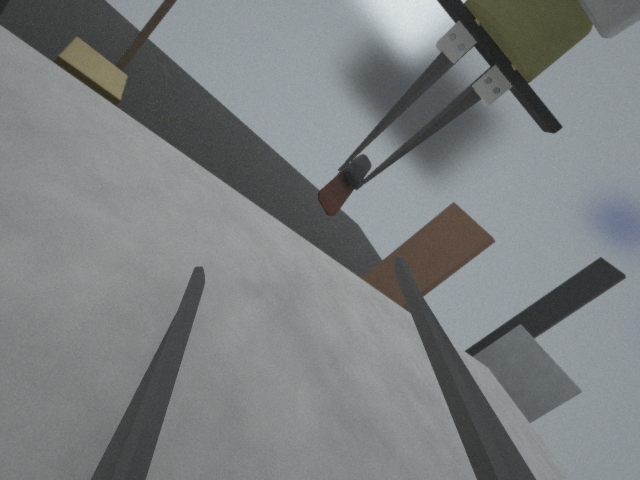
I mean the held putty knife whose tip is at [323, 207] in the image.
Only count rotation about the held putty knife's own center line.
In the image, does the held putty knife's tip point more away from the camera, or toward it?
Toward
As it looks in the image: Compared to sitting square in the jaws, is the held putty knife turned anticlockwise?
No
